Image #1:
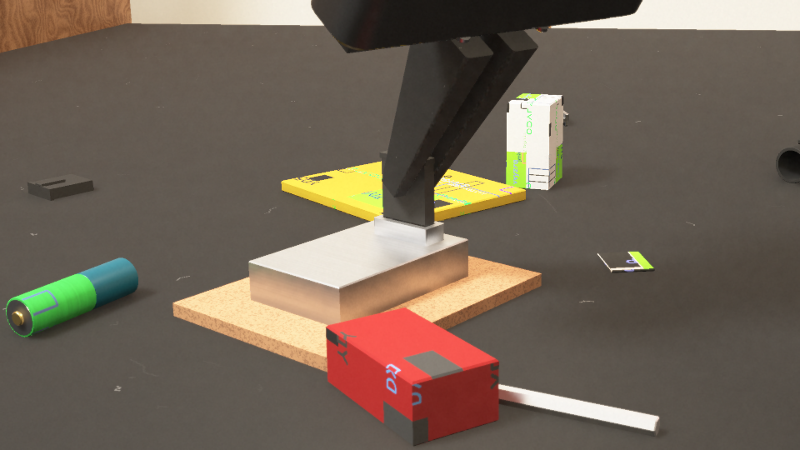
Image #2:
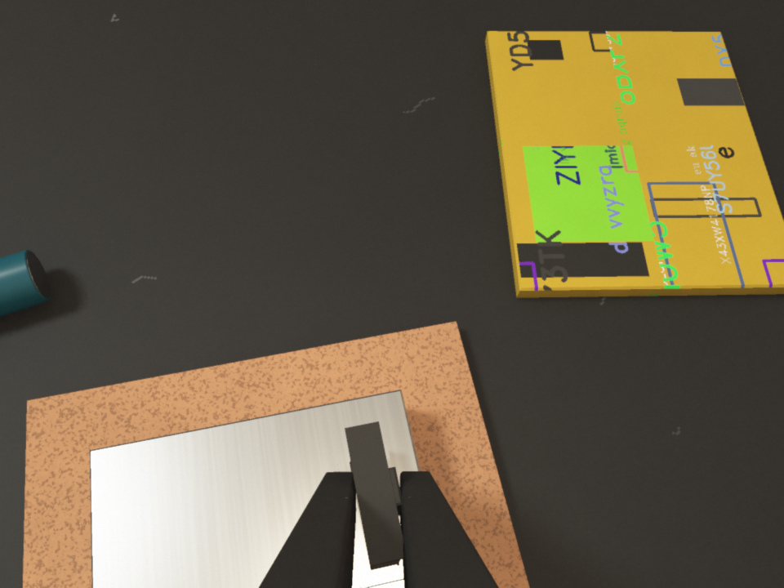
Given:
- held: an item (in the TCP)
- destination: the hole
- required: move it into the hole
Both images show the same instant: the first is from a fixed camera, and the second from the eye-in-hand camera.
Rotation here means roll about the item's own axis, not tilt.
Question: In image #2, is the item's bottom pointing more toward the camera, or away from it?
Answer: Away
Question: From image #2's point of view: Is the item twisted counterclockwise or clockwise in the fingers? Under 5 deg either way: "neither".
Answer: Counterclockwise
